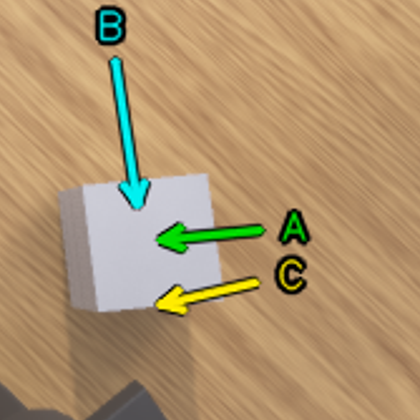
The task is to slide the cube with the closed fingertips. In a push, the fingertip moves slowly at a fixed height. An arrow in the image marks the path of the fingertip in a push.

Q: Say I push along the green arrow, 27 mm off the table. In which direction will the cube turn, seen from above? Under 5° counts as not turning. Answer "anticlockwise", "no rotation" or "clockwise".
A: no rotation
